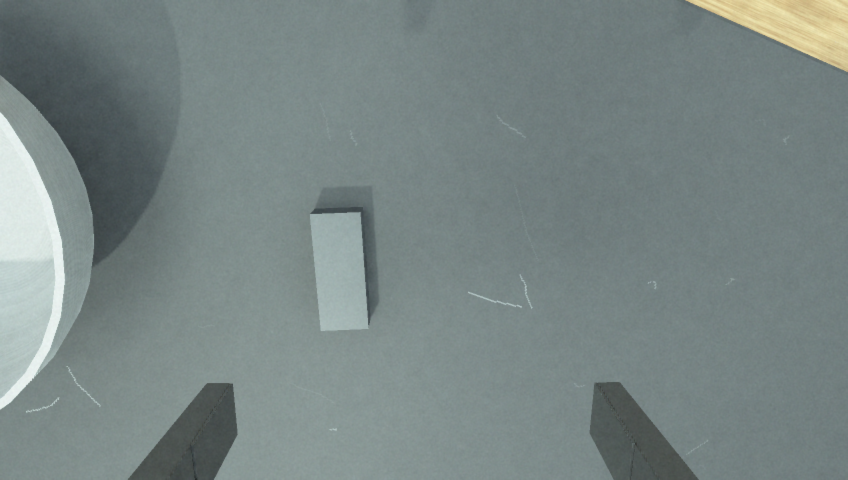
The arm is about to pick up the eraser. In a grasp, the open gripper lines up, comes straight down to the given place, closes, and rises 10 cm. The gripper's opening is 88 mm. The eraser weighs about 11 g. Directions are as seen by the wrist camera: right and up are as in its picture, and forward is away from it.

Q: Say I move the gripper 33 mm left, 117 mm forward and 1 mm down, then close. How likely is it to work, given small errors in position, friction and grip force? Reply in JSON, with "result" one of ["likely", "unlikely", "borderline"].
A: {"result": "likely"}

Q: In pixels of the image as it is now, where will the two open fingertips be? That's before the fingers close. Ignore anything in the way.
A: (253, 332) and (442, 332)

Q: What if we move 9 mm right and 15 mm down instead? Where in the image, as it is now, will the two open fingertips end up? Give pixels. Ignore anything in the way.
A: (272, 471) and (628, 469)

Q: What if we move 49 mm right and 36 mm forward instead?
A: (431, 372) and (710, 371)
